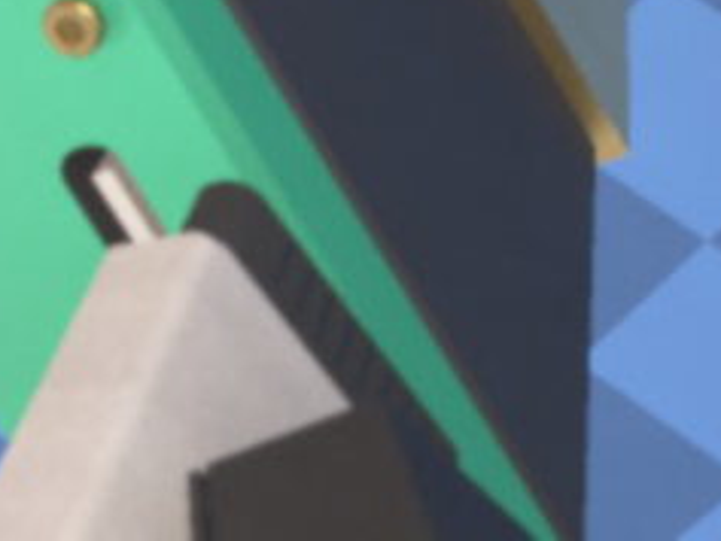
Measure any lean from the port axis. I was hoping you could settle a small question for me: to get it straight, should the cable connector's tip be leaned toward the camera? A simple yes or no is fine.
No
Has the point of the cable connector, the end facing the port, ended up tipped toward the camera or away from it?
Toward the camera
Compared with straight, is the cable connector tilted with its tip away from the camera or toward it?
It's tilted with its tip toward the camera.
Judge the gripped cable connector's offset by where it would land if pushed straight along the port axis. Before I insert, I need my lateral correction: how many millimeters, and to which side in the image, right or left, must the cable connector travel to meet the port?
10 mm, left
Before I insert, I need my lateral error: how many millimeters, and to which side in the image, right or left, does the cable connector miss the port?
10 mm, right
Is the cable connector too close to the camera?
Yes.
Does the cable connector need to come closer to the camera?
No.
